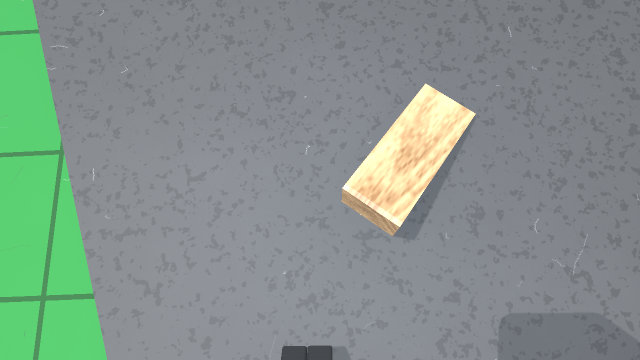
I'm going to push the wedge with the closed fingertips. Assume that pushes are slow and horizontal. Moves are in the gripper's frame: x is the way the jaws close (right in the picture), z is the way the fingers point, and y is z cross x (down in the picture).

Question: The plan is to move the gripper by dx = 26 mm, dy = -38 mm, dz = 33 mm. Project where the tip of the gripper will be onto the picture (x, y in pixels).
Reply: (377, 205)

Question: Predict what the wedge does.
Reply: It slides along with almost no turn.
